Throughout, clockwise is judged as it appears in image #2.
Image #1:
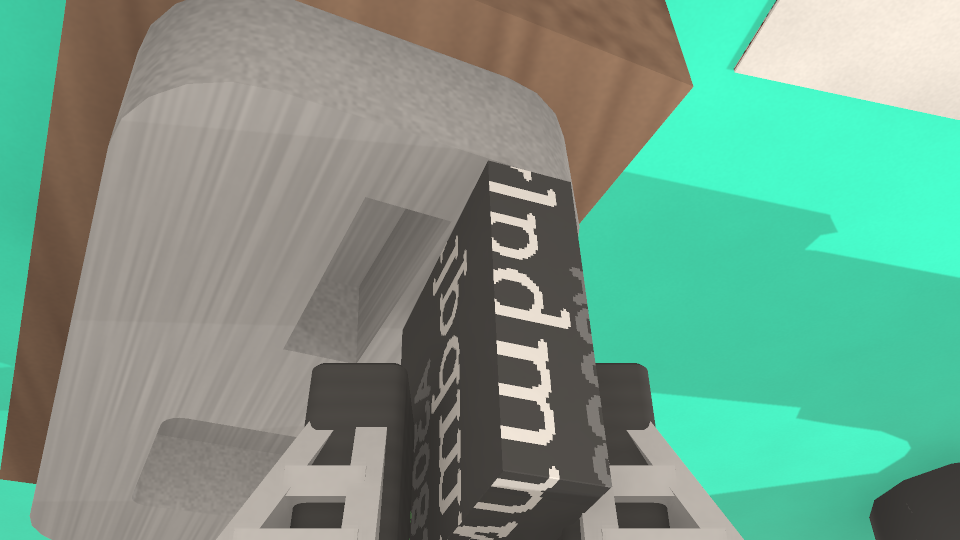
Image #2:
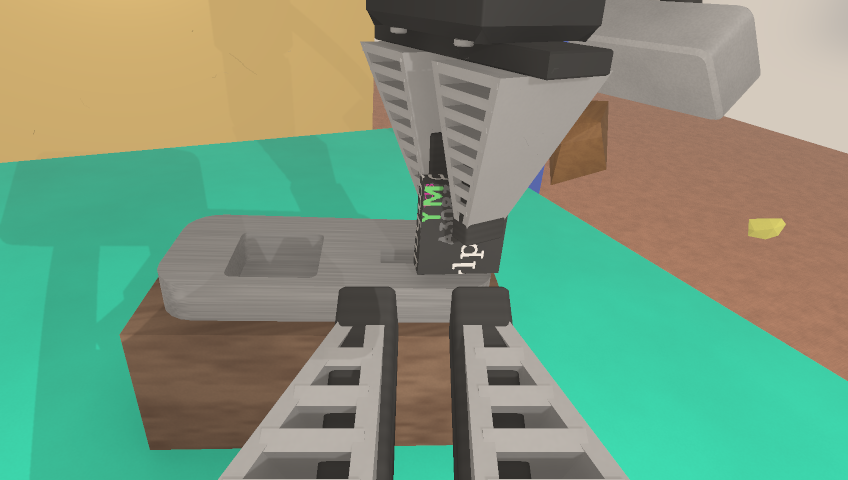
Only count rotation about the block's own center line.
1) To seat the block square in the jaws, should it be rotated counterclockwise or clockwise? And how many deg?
20.5° counterclockwise
